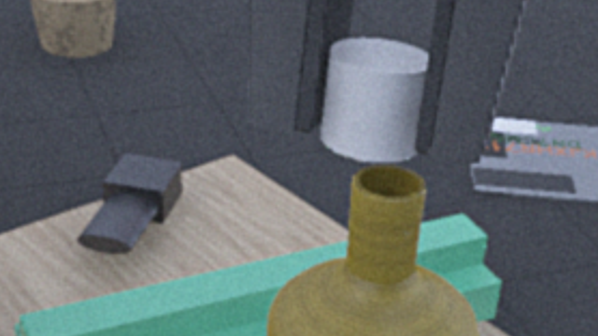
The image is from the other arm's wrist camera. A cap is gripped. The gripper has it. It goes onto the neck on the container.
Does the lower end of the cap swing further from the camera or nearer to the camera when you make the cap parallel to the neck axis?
Further

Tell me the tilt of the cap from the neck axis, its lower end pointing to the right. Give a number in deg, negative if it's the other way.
-2

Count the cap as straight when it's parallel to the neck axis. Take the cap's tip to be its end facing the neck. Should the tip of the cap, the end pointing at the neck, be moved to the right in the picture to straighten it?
Yes

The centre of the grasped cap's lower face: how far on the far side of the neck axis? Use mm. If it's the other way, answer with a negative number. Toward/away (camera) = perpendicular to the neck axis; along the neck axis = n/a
4.6

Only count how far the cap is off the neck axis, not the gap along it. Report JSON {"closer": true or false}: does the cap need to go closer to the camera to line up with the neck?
{"closer": true}
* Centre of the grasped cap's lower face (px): (370, 142)
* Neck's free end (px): (389, 181)
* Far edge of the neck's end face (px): (391, 163)
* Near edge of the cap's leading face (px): (368, 162)
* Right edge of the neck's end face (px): (426, 185)
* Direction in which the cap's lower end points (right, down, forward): [-0.13, 0.85, 0.51]
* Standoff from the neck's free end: 3.3 mm
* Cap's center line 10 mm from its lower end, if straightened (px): (376, 76)
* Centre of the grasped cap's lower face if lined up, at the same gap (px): (391, 160)
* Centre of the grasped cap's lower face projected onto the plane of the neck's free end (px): (368, 163)
